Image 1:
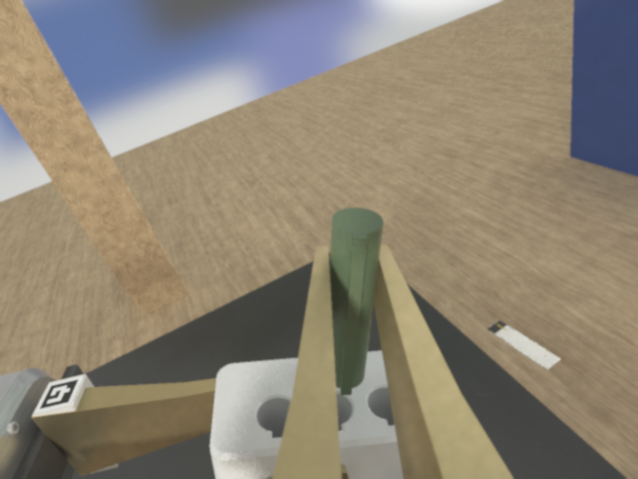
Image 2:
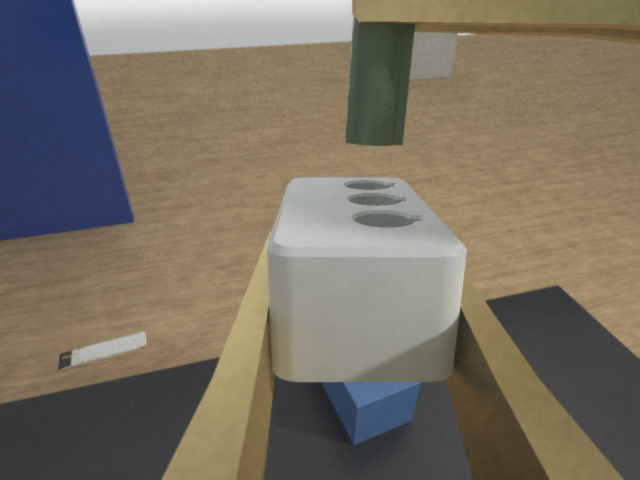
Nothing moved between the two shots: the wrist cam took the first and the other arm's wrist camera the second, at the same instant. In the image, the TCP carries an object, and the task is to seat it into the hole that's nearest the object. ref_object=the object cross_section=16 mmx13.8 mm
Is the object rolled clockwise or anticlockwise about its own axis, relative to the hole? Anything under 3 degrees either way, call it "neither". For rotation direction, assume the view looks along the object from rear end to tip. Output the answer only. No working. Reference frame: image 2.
Clockwise

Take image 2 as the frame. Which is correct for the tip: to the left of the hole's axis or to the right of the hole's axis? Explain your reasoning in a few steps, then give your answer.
Tip at [369, 143], hole at [374, 198]
Gap along the axis ≈ 15.1 mm
Pushed straight in, it lands at [367, 195]
Its miss has a component of 6.5 px to the left
Scale that way ≈ 3.49 px/mm
Offset = 6.5 / 3.49 = 1.9 mm
Final answer: Left

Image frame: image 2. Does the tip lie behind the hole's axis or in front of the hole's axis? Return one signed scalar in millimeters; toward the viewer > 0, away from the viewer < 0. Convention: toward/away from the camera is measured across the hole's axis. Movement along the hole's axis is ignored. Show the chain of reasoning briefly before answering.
Image 2: tip at [369, 143], hole at [374, 198]
Image 1: tip at [344, 372], hole at [332, 407]
Let g be the gap along the axis, d the offset away from image 2's camera, and s the offset to the right in image 2
s ≈ -1.8 mm
In image 2 it looks 15.6 mm out along the axis: 0.97 g + 0.23 d = 15.6
In image 1 it looks 3.6 mm across the axis (right is positive): 1.0 d + 0.06 s = 3.6
Solving: g = 15.2 mm, d = 3.7 mm
Final answer: -3.7

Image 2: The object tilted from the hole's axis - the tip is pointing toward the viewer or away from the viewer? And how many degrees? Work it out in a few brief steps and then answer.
If it were straight, the object would be seen about 84° from end-on
It's seen about 85° from end-on
Its rear end leans 85 - 84 = 1° away from the viewer, so its tip points toward the viewer
Final answer: 1 degree toward

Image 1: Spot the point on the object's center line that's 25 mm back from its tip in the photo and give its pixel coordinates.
[349, 317]

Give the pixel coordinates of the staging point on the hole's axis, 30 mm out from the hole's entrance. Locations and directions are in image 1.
[334, 343]

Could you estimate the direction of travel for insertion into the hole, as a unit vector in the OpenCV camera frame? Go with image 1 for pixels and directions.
[-0.01, 0.86, 0.50]

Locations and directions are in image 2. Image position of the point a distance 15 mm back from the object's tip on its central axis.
[374, 86]

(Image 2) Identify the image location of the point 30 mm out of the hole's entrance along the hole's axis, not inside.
[378, 87]

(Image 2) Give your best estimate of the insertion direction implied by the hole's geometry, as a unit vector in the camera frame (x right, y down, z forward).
[0.00, 0.95, 0.32]

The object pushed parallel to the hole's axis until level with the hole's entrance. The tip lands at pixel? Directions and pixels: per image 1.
[342, 402]
